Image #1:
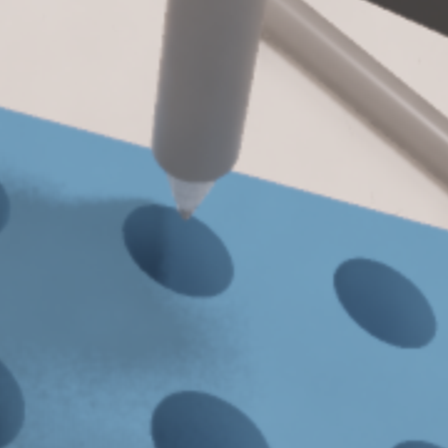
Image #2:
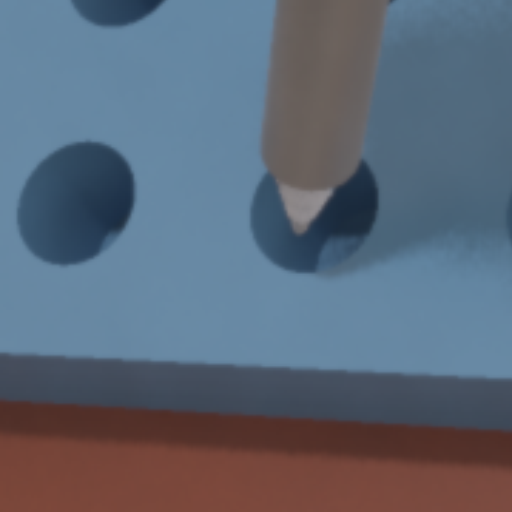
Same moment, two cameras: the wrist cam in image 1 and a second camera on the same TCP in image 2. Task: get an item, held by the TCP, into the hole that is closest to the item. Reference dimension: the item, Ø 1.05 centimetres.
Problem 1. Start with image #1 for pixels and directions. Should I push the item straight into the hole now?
No. Swing the item's rear end 12° right and 25° to the far side, pivoting on its leading end. Shift the item 3.2 mm to the near side. Then push it straight in.

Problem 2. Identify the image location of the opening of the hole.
x=178, y=250

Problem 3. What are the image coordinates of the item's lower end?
x=185, y=216

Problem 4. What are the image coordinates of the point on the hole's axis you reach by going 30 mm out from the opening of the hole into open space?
x=293, y=72

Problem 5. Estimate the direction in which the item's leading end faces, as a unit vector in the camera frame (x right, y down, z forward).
[-0.09, 0.64, 0.77]

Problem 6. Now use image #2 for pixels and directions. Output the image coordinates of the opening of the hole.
x=313, y=207

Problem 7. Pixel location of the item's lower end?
x=299, y=230

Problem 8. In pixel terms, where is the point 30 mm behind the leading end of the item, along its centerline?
x=322, y=67

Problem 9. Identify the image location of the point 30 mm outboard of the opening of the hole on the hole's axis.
x=205, y=102

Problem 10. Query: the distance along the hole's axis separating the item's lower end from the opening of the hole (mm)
2.5 mm

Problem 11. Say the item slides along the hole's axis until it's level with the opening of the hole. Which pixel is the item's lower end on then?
x=307, y=237

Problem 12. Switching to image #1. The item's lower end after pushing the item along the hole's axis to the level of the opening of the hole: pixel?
x=176, y=230

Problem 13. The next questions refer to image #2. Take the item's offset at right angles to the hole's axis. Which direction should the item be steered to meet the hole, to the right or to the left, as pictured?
It should be steered to the right.
